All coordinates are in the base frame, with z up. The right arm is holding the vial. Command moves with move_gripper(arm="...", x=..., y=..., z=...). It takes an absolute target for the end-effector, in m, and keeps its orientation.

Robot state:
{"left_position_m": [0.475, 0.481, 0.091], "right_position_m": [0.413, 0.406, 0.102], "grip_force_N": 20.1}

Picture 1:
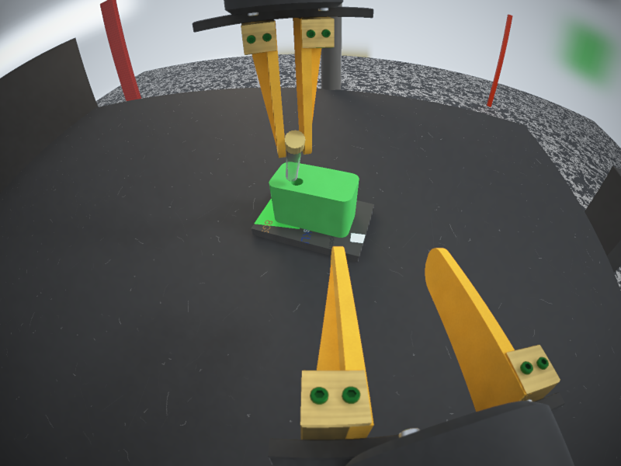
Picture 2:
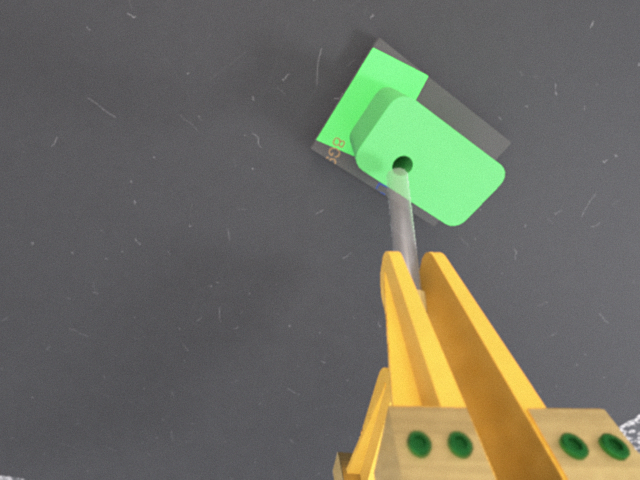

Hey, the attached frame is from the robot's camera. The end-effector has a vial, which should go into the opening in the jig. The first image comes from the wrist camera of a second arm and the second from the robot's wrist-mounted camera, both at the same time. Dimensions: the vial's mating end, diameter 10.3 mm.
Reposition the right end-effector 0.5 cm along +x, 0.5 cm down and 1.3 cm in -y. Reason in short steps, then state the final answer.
Now at [0.413, 0.406, 0.102]
Move by [0.005, -0.013, -0.005]
x: 0.413 + 0.005 = 0.418
y: 0.406 - 0.013 = 0.393
z: 0.102 - 0.005 = 0.097
=> move_gripper(arm="right", x=0.418, y=0.393, z=0.097)
